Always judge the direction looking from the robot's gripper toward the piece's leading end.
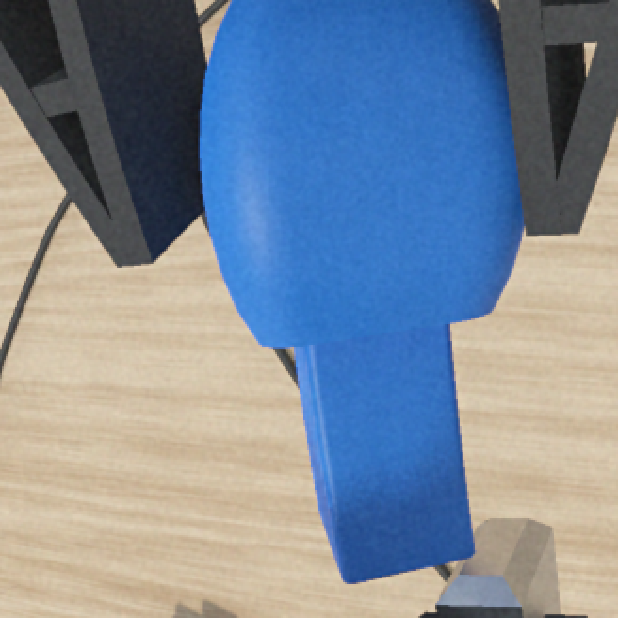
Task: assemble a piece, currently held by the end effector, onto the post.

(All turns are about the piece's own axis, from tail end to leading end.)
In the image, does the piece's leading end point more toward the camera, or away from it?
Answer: away
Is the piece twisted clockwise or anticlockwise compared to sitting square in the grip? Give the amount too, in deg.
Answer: 30.2° anticlockwise
